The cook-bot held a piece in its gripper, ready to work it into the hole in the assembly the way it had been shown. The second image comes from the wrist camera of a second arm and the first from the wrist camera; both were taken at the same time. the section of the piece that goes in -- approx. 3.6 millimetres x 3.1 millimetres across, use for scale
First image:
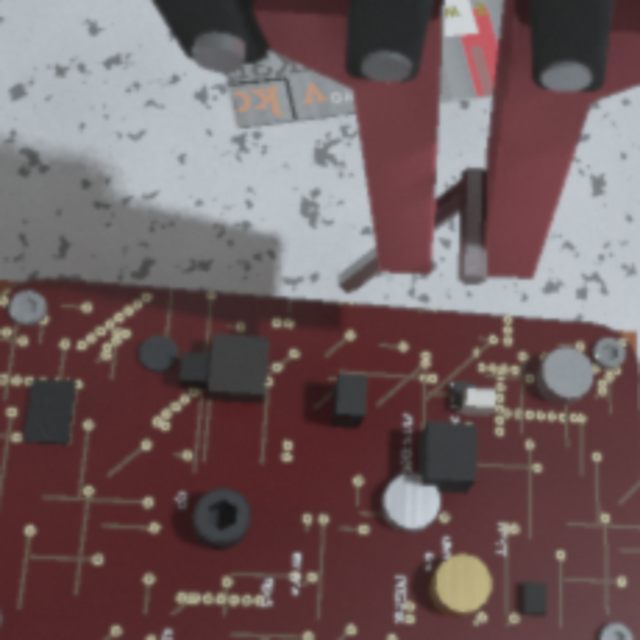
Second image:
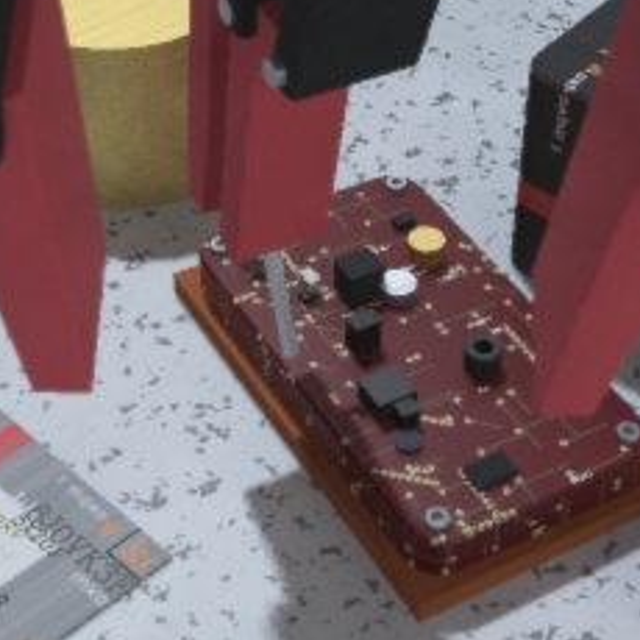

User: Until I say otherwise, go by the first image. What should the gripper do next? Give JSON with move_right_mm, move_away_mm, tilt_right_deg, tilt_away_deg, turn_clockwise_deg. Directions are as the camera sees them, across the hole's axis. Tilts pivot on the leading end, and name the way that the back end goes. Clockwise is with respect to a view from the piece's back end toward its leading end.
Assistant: {"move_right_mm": -8.1, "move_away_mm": -36.3, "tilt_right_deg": -18, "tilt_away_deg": -5, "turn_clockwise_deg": -1}
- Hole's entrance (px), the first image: [222, 514]
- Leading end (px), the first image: [346, 283]
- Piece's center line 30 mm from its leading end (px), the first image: [447, 206]
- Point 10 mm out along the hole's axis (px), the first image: [225, 497]
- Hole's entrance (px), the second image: [483, 346]
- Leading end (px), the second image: [292, 353]
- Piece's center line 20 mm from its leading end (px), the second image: [273, 260]
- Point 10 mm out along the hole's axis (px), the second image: [487, 309]
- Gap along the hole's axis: 2 mm
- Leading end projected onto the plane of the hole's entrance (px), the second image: [292, 360]
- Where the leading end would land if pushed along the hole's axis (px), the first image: [345, 287]
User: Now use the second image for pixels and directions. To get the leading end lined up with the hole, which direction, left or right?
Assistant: Right
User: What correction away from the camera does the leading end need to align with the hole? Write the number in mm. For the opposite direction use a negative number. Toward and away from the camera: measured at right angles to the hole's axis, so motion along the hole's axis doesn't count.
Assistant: 6
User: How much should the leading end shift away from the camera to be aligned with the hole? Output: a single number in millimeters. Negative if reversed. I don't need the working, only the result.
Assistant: 6
